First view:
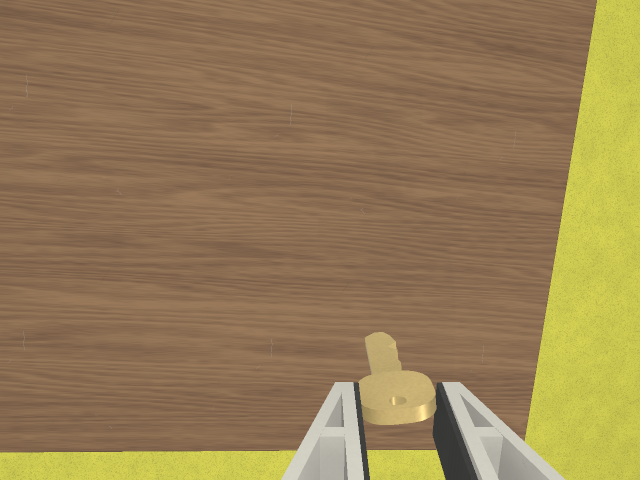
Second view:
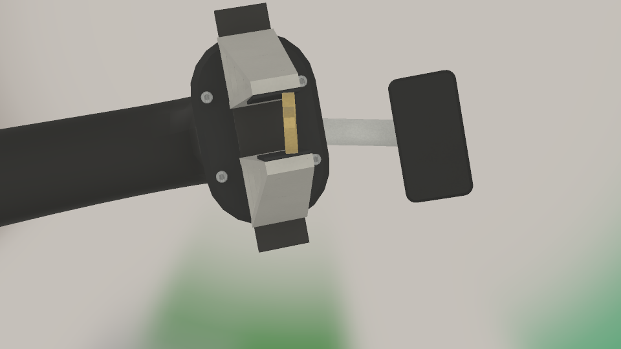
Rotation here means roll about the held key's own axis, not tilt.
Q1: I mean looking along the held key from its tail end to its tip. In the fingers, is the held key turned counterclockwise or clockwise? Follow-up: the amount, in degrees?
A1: 7° counterclockwise

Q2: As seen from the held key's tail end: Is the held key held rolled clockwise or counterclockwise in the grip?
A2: Counterclockwise

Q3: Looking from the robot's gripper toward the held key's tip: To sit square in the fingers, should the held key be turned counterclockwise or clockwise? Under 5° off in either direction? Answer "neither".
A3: Clockwise
